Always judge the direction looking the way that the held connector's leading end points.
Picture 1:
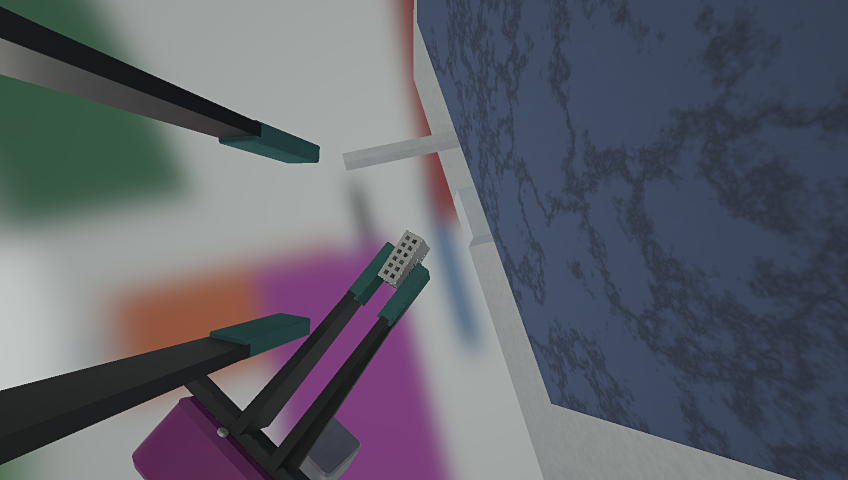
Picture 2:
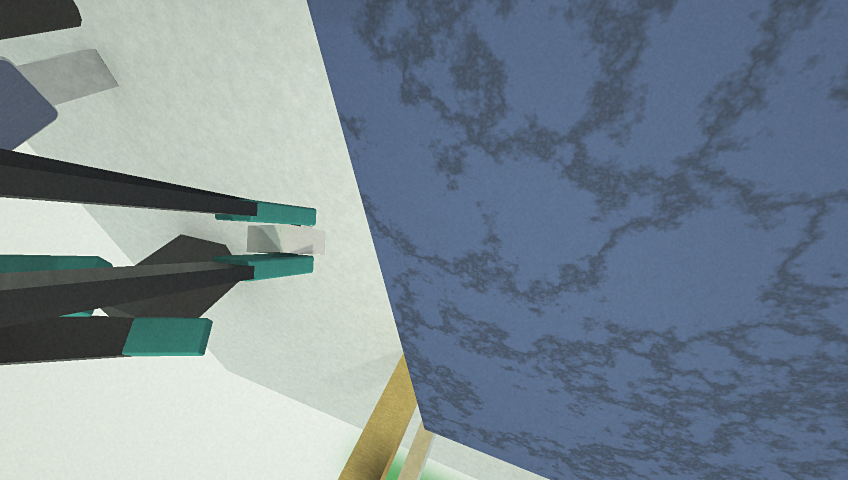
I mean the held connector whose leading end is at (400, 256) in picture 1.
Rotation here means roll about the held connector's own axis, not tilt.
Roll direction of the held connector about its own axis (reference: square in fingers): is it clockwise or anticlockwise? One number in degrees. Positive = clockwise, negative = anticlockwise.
5
